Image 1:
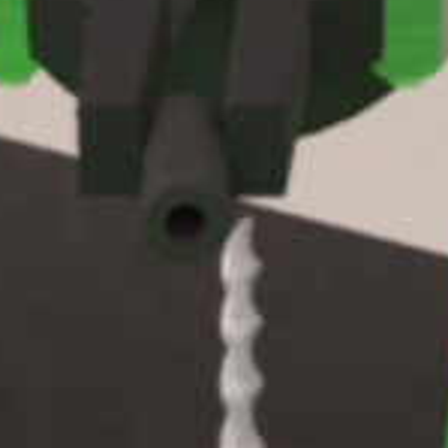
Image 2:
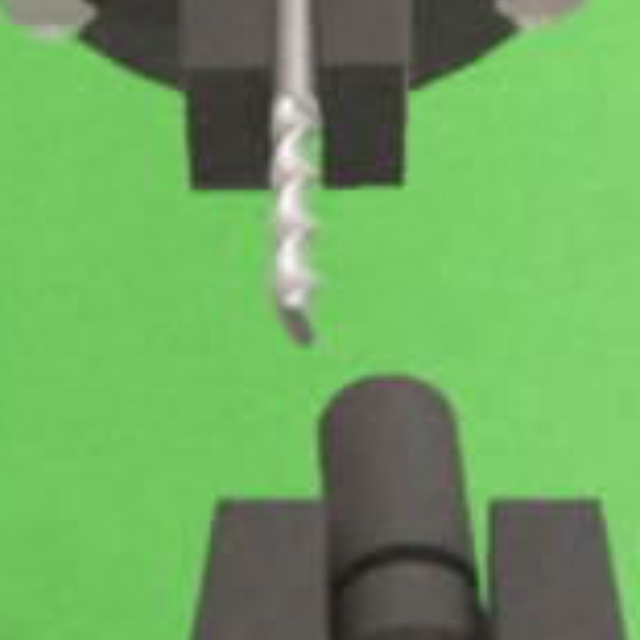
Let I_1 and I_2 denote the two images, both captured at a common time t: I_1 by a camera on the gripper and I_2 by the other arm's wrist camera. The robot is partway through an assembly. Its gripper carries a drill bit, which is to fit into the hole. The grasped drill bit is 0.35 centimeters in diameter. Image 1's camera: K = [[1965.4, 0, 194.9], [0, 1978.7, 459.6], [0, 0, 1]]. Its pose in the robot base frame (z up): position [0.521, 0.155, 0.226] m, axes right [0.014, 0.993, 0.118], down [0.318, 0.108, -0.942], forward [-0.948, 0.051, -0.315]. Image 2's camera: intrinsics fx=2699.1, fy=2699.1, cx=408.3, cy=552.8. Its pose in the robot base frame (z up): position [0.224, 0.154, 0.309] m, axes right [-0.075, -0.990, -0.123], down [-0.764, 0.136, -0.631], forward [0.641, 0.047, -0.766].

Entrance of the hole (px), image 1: x=185, y=223
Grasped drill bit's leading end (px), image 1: x=241, y=233
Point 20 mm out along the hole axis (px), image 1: x=187, y=316
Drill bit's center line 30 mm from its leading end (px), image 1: x=242, y=431
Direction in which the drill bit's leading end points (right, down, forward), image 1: [0.02, -0.61, 0.79]
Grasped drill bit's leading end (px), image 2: x=297, y=325
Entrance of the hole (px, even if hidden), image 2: x=386, y=427
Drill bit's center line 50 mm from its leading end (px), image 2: x=294, y=43
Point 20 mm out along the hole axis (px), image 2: x=368, y=252
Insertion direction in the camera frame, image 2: [0.07, 0.62, -0.78]
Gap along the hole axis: 8.0 mm
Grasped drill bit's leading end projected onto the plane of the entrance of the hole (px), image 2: x=302, y=399
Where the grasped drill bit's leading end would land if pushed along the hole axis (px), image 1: x=239, y=199
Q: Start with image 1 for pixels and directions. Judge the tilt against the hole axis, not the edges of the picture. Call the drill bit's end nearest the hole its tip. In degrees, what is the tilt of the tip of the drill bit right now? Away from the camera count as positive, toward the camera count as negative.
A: -7°
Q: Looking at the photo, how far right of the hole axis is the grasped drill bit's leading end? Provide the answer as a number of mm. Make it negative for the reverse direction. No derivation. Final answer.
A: 5.2
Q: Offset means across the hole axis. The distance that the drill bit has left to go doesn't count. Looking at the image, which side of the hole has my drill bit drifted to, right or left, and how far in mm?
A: Right, 5.2 mm
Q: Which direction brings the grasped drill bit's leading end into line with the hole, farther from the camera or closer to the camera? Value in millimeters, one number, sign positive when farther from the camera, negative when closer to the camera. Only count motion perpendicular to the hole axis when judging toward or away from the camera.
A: 2.2
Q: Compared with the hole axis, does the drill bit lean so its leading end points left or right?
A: Right
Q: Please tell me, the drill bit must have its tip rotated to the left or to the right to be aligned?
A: To the left.
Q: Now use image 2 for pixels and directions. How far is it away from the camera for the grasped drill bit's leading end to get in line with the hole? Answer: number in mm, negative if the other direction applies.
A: 2.6
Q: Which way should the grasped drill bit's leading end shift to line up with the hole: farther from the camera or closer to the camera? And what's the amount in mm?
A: Farther, 2.6 mm
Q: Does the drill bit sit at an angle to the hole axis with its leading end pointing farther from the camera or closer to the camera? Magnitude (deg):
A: Closer, 8 degrees
